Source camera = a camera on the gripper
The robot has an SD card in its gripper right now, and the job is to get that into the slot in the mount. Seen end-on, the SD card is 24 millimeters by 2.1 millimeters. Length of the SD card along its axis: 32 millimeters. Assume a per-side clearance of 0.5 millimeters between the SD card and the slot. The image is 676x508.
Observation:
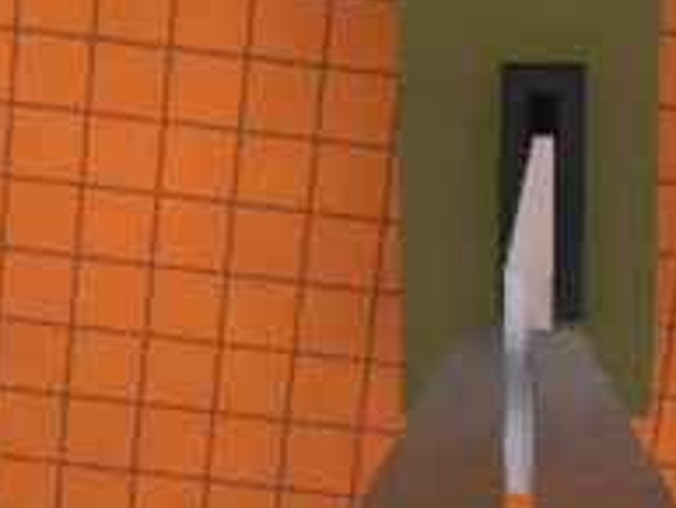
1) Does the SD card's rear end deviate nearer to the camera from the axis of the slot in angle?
no
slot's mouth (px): (542, 197)

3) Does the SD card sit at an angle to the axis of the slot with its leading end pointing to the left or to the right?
right

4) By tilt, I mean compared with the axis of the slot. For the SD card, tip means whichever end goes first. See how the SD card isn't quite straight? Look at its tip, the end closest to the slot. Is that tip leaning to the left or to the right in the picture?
Right
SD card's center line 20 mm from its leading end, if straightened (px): (546, 299)
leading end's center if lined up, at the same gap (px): (543, 232)
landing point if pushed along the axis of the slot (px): (542, 197)
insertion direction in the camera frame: [0.00, -0.21, 0.98]
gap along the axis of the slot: 12.6 mm
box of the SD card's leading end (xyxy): [534, 136, 553, 325]
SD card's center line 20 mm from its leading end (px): (527, 324)
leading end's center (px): (543, 232)
